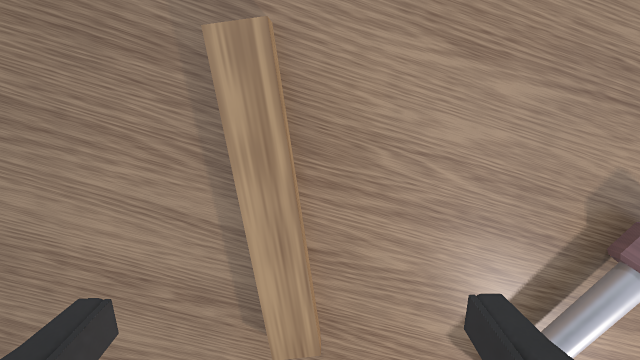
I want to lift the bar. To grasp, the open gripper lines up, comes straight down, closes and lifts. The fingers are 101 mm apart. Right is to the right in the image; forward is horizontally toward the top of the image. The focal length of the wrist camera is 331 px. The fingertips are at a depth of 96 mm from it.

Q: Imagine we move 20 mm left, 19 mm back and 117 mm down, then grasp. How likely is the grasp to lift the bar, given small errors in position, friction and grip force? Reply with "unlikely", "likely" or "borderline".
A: unlikely
